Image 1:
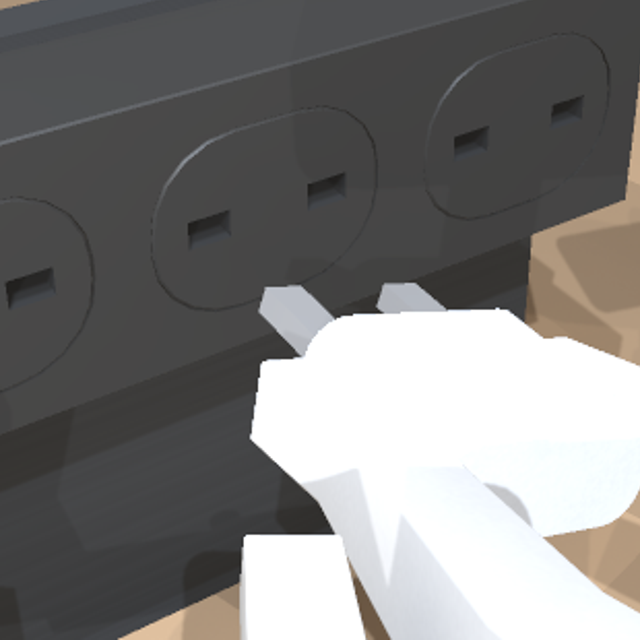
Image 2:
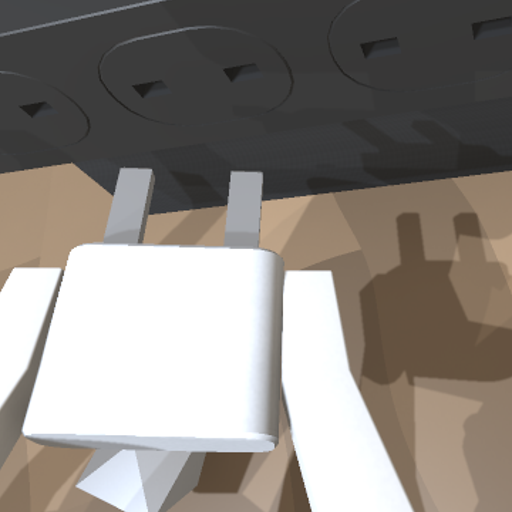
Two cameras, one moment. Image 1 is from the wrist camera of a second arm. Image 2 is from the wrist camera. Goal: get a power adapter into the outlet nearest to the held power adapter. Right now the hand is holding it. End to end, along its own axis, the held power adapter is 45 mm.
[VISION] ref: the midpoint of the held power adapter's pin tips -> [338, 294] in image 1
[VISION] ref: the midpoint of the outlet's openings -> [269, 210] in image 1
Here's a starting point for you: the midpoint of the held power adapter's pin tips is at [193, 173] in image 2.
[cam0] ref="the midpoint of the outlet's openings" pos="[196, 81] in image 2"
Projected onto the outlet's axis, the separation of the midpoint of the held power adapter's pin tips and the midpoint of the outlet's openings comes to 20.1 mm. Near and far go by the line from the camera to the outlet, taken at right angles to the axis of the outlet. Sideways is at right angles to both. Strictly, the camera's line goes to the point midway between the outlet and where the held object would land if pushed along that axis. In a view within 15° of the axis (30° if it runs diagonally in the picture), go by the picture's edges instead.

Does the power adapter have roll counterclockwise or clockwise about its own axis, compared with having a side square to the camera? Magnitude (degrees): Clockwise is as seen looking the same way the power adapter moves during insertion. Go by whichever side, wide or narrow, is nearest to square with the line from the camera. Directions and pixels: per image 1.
Counterclockwise, 34°
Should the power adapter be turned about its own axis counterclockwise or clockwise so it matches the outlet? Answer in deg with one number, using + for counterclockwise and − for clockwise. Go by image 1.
20
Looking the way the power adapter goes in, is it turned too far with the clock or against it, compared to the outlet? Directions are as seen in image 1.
With it
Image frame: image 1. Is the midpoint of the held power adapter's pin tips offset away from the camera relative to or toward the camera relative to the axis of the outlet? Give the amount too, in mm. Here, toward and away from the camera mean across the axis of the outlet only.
Away, 3.4 mm
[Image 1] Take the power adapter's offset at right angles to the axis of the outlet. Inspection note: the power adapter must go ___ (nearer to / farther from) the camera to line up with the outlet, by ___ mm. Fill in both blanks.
Nearer to, 3.4 mm
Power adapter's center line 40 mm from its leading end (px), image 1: [516, 461]
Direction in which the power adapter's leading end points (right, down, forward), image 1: [-0.47, -0.35, 0.81]
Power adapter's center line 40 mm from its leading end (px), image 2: [158, 403]
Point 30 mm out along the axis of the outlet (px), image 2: [175, 211]
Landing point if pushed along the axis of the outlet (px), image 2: [205, 91]
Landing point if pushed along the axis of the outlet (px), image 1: [271, 230]
